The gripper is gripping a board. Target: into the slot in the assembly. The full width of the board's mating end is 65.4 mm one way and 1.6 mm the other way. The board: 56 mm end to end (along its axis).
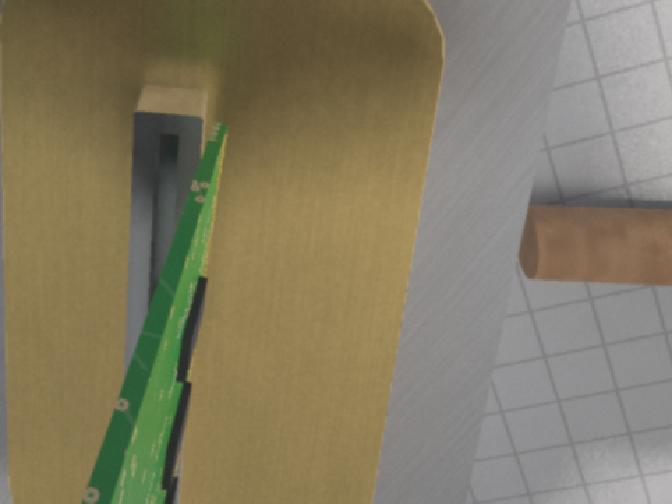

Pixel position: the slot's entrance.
(156, 361)

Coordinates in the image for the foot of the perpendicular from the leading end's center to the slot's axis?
(153, 378)

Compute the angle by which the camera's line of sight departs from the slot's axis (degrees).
44 degrees

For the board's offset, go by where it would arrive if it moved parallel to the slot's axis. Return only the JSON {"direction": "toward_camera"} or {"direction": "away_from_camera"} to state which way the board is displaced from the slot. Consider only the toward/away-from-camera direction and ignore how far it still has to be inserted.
{"direction": "toward_camera"}

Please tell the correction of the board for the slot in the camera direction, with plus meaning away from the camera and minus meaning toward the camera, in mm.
+4.8 mm

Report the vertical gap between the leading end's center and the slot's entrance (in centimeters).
0.30 cm

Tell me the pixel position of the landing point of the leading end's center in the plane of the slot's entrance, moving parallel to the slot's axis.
(190, 337)

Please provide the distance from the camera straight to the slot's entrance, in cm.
11.5 cm

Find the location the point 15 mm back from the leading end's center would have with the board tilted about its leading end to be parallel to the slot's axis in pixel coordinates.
(175, 460)

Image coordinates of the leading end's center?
(188, 354)

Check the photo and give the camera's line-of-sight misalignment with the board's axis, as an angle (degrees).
44 degrees

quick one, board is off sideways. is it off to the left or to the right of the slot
to the right

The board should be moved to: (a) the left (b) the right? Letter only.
a

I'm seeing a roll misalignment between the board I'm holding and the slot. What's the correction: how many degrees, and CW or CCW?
4° CCW

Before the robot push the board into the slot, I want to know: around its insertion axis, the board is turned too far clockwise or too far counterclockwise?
Too far clockwise
